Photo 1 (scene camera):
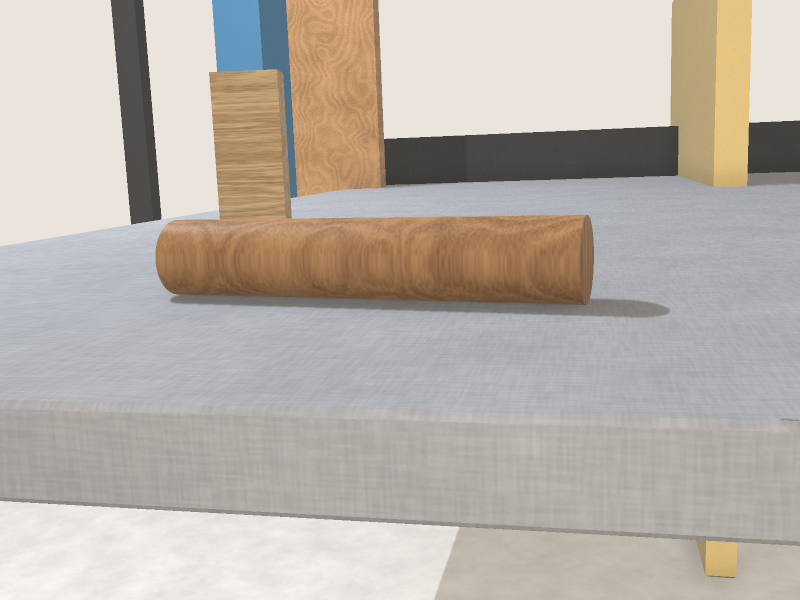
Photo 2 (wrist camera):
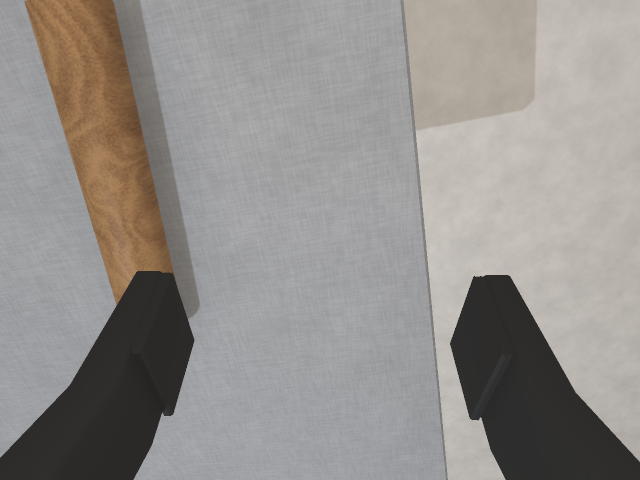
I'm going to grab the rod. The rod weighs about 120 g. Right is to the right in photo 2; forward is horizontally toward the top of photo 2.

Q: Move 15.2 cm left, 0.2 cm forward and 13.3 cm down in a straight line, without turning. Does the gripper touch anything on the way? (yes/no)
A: yes
